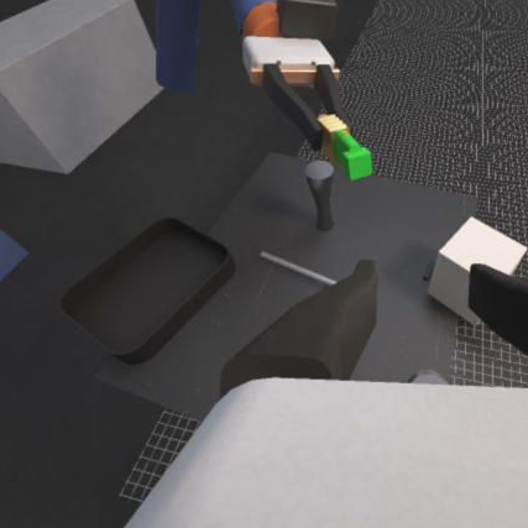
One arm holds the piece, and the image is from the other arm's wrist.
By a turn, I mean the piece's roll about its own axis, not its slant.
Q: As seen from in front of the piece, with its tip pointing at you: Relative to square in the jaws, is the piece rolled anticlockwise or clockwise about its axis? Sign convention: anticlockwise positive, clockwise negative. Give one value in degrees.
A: 11

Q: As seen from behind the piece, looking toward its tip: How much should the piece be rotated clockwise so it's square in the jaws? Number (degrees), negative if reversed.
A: -11
